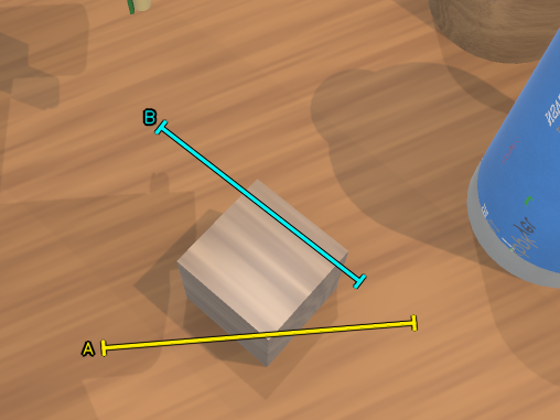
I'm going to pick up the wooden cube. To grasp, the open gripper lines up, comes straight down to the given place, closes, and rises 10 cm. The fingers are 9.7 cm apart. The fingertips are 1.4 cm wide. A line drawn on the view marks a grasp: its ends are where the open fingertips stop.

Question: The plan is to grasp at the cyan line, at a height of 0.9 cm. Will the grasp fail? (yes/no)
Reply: yes
